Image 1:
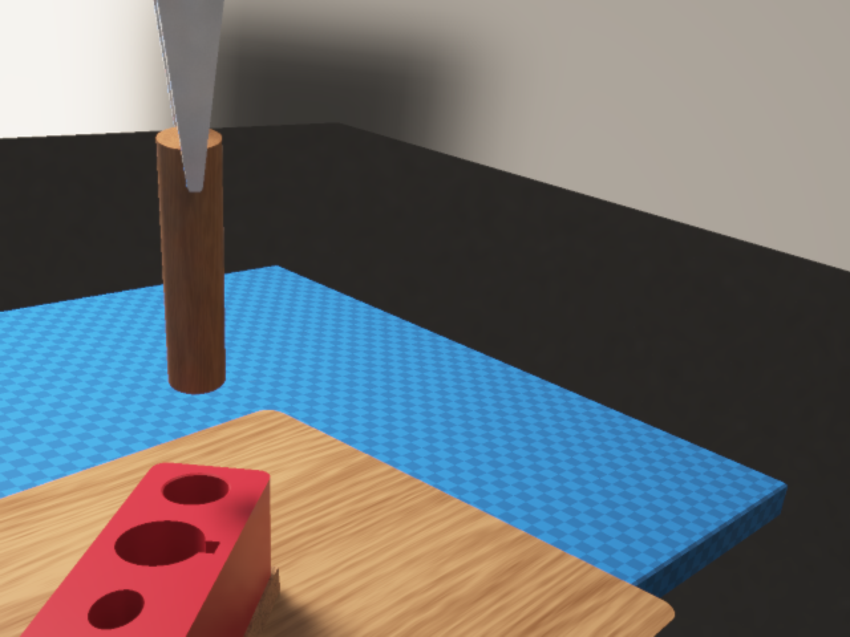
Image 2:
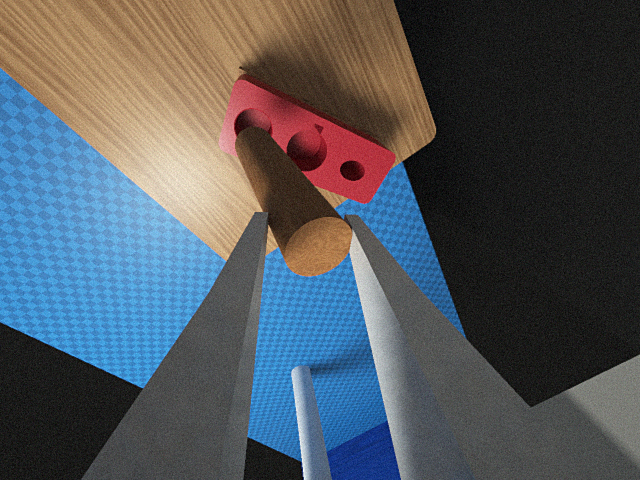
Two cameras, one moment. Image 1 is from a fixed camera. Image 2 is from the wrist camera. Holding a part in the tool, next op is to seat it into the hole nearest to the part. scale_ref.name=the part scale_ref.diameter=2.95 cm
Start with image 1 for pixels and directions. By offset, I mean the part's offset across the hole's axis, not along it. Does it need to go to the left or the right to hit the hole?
left
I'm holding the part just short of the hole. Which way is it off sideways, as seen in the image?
Right.
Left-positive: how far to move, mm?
2.3 mm
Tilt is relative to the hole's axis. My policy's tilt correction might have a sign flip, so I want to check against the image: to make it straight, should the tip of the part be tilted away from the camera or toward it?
The tip should be tilted toward the camera.
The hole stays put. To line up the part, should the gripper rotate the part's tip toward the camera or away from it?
Rotate the tip 12° toward the camera.
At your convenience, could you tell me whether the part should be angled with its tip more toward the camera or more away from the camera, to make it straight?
Toward
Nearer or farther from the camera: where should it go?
farther
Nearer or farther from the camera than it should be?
nearer
